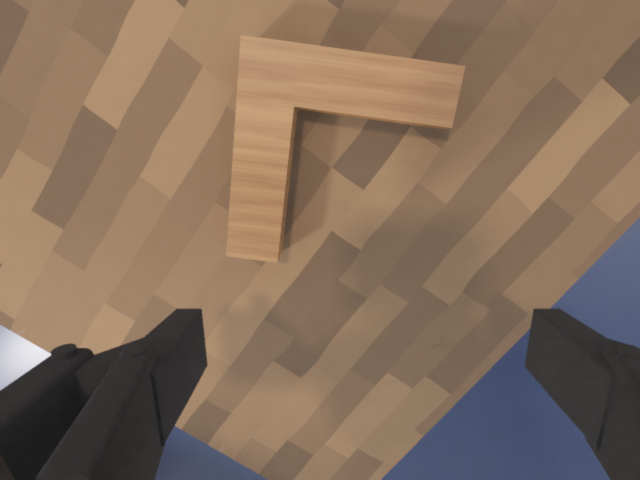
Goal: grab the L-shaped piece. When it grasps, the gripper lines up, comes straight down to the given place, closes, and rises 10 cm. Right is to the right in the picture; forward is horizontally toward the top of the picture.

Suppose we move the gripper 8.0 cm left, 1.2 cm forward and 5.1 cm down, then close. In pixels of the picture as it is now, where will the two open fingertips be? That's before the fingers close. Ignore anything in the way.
[47, 244] and [268, 243]

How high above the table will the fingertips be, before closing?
0.5 cm

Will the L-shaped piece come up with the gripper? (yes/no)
no
